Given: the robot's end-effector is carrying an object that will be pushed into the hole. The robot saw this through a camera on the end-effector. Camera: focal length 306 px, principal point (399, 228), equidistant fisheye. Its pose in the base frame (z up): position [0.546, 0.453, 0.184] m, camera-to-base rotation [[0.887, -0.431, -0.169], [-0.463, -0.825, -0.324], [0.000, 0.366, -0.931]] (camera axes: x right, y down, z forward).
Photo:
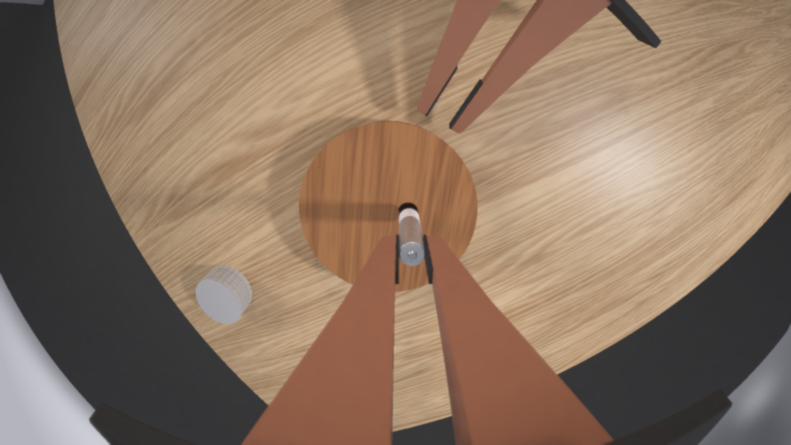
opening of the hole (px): (408, 212)
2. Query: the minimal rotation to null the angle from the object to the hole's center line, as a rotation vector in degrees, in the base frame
[0, 0, 0]
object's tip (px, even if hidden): (409, 217)
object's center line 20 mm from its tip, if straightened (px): (410, 231)
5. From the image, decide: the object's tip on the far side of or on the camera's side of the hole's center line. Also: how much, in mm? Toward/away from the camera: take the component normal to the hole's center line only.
0.5 mm to the far side
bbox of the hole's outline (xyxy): [397, 202, 418, 222]
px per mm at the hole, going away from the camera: 1.7
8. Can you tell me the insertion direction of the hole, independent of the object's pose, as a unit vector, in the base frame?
[0.00, 0.00, -1.00]
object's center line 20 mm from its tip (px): (410, 231)
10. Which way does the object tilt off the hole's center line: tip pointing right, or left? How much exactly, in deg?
0 deg
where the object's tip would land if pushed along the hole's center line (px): (408, 213)
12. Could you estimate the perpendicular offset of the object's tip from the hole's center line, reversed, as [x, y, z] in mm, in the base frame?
[0.0, 0.6, 0.0]
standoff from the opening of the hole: 7.7 mm
